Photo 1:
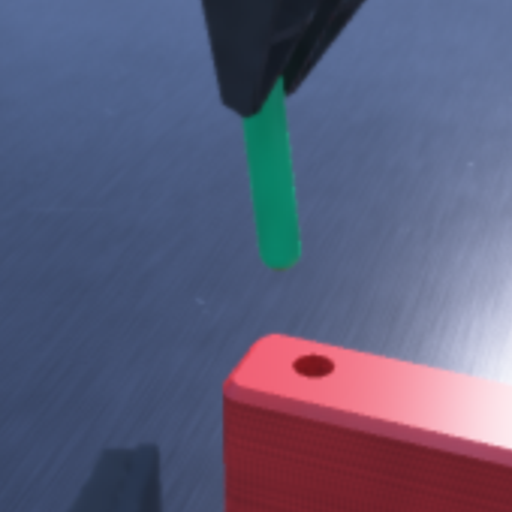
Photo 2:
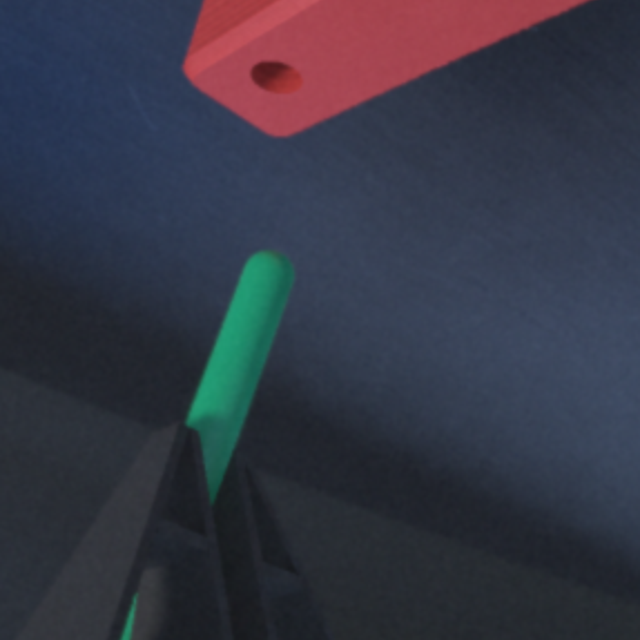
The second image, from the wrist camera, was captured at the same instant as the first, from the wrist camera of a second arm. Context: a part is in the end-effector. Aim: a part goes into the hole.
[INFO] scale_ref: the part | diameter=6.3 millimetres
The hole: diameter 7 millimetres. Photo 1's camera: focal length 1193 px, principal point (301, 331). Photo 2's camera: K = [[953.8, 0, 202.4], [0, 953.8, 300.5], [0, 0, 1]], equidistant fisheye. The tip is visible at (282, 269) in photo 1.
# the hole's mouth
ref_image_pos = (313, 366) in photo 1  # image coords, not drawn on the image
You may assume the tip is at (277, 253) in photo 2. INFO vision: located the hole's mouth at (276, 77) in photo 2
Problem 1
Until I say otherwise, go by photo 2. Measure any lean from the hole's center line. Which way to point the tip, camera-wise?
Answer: Away from the camera.

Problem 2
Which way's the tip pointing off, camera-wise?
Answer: Toward the camera.

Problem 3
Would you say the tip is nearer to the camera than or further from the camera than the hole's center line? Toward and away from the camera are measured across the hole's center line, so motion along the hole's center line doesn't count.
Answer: Further

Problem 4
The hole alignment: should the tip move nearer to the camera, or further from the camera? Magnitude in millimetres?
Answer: Nearer, 6.8 mm

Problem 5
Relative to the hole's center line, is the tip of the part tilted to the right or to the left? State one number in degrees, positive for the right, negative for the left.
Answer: 6.8

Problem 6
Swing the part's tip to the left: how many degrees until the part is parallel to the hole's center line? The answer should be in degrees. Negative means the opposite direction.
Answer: 6.8
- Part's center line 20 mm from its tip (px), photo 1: (266, 139)
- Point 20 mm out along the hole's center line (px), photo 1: (317, 257)
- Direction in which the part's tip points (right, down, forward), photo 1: [0.10, 0.89, 0.44]
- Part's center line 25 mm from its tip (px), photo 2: (208, 439)
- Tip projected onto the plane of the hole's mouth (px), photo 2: (307, 115)
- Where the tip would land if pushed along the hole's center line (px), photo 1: (280, 388)

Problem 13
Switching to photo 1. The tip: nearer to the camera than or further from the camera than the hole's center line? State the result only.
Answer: Nearer

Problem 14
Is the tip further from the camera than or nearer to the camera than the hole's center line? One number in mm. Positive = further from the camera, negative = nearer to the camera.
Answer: -6.7
